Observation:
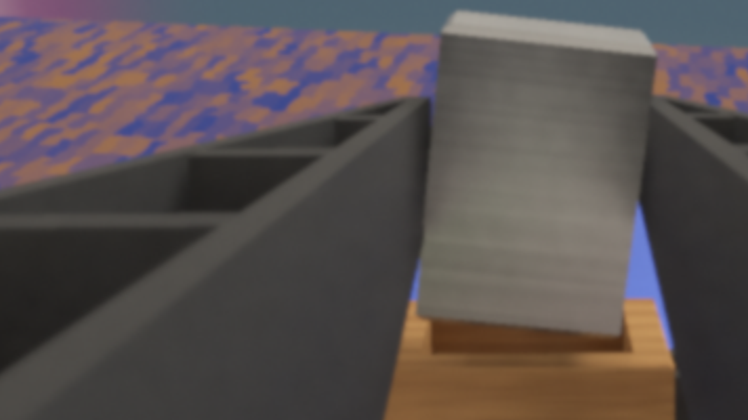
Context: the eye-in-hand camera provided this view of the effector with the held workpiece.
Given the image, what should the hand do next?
Swing the held workpiece's rear end 7 deg left, pivoting on its leading end. Move the held workpiece 1.0 mm right and 4.6 mm away from the camera. Then slide it straight in.

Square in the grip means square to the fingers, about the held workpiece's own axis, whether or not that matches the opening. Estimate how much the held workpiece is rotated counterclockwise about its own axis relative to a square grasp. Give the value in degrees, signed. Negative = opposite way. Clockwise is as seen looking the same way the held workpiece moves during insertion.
0

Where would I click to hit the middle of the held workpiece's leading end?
(517, 311)

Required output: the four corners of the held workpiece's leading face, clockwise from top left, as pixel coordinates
(431, 286), (604, 303), (610, 338), (423, 320)

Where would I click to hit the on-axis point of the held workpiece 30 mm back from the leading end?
(546, 55)

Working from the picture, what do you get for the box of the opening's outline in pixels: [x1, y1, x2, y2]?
[419, 308, 633, 354]

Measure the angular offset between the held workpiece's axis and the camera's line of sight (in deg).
68 deg

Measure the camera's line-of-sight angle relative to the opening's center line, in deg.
68 deg

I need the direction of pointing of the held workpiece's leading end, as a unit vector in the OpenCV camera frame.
[-0.11, 0.97, 0.23]

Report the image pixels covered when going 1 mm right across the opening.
8.4

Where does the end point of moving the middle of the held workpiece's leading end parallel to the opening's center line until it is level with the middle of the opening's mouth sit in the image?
(518, 345)

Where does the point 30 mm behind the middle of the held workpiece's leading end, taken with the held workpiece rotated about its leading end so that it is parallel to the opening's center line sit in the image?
(515, 52)
